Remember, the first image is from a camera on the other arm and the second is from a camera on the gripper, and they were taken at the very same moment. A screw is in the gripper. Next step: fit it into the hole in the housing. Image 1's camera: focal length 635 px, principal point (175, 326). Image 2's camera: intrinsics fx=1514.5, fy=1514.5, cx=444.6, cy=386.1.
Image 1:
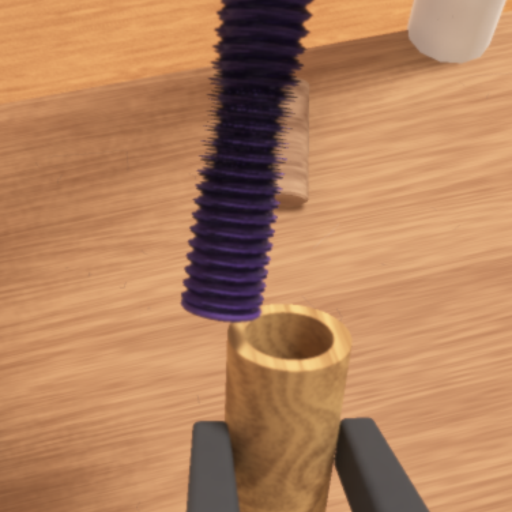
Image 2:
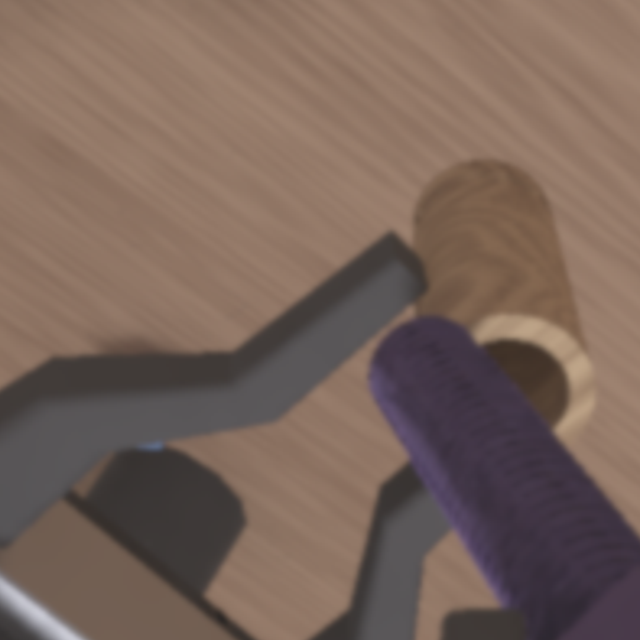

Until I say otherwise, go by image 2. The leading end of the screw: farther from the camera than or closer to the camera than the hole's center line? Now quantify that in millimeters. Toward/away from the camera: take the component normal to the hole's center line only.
7.2 mm closer
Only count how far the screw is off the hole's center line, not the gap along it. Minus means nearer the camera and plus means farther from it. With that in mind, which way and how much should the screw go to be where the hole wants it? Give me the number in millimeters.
+7.2 mm
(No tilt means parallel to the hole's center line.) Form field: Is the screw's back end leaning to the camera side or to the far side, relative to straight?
The back end leans 1.7° to the camera side.
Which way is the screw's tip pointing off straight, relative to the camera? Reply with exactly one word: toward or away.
away
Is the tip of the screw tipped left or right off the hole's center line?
Left
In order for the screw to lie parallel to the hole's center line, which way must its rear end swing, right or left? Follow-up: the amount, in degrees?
15.6° left
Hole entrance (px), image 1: (288, 334)
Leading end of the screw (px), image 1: (220, 310)
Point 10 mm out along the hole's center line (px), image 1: (294, 275)
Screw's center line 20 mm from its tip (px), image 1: (241, 166)
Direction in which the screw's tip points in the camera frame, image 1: [-0.12, 0.94, 0.31]
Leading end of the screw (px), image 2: (423, 368)
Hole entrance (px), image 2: (506, 395)
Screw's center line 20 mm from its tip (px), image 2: (488, 459)
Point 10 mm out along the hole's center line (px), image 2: (513, 443)
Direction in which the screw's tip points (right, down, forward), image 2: [-0.30, -0.41, 0.86]
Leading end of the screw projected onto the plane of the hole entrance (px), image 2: (422, 341)
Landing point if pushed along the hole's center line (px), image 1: (219, 344)
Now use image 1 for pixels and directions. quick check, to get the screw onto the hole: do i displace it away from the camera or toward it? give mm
away from the camera, 3.8 mm
